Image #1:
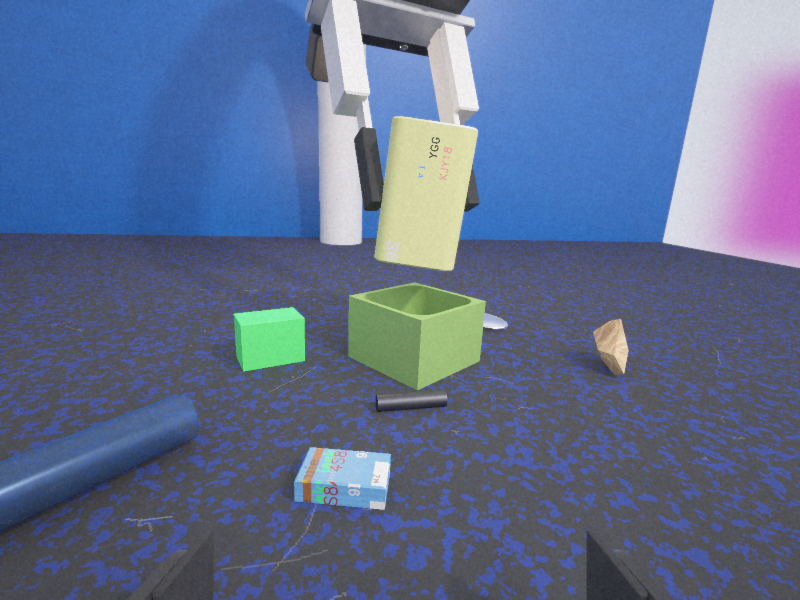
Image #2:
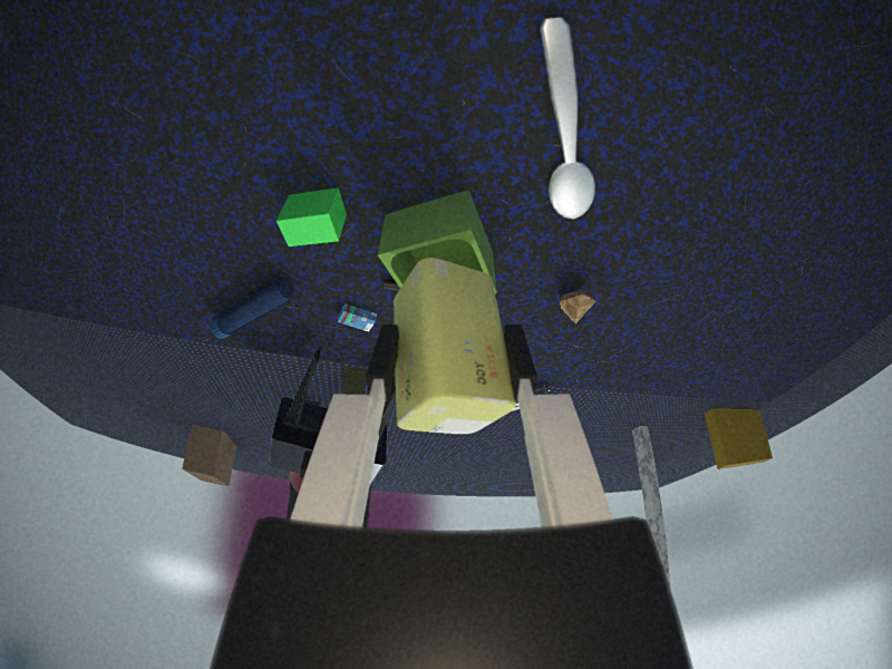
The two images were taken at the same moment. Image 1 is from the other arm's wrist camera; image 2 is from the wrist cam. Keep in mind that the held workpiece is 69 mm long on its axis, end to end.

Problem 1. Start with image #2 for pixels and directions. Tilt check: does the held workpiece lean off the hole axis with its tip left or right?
Left
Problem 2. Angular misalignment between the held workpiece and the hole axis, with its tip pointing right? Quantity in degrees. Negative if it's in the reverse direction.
-6
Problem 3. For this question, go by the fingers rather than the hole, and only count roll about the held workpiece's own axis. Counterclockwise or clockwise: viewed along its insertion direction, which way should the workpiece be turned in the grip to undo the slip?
It should be turned counterclockwise in the grip.
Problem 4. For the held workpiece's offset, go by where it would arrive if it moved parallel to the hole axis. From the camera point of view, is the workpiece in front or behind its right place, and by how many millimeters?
In front, 9.4 mm
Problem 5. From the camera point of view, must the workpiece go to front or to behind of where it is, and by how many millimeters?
To behind, 9.4 mm
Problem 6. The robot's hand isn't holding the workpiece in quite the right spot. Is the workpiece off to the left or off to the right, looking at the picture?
It's off to the right.
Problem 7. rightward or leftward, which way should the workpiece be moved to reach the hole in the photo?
leftward
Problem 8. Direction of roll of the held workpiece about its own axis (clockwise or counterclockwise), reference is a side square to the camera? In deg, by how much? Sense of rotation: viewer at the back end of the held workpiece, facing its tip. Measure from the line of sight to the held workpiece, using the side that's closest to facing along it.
31° clockwise
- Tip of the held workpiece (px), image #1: (413, 260)
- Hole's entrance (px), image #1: (417, 298)
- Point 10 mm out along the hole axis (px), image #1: (418, 280)
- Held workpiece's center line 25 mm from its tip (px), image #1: (420, 214)
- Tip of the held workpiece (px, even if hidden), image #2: (442, 290)
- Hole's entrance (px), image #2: (440, 274)
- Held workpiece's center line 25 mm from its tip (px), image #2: (446, 330)
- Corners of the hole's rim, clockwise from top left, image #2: (384, 257), (467, 234), (491, 291), (418, 307)
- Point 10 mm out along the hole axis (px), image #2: (439, 288)
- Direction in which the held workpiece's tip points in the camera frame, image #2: [-0.10, -0.85, 0.52]
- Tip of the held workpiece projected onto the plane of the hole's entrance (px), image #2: (442, 263)
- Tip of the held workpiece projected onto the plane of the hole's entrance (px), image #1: (412, 294)
